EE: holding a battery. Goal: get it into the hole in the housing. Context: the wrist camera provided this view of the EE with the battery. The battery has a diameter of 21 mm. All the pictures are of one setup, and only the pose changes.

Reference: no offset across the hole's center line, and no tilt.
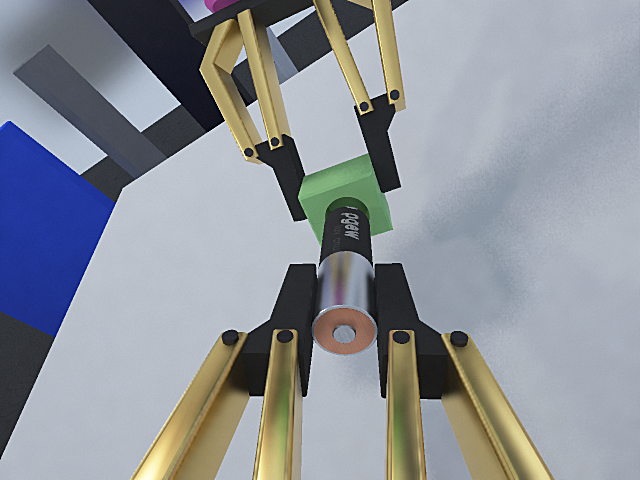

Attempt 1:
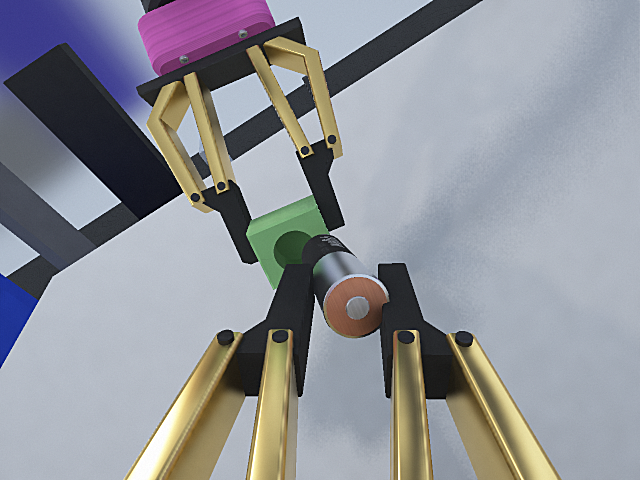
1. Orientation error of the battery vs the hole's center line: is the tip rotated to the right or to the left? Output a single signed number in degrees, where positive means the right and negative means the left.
-4
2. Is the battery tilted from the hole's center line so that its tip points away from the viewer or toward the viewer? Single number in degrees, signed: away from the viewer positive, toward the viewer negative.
6

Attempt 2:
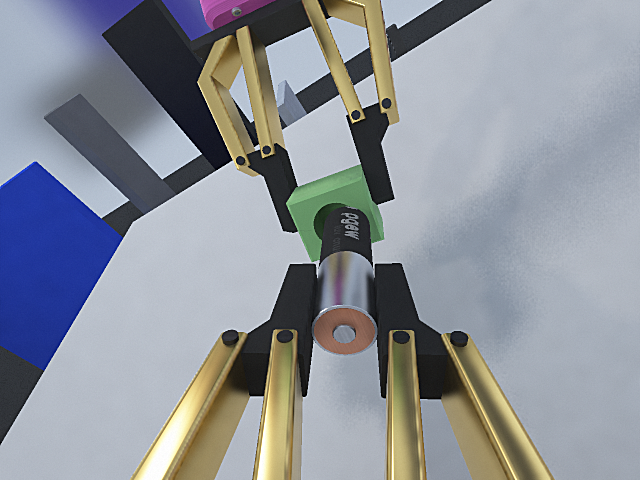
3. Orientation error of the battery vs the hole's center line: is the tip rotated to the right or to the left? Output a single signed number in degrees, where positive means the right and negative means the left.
-3
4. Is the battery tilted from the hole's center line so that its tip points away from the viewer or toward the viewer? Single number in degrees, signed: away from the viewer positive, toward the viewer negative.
-7
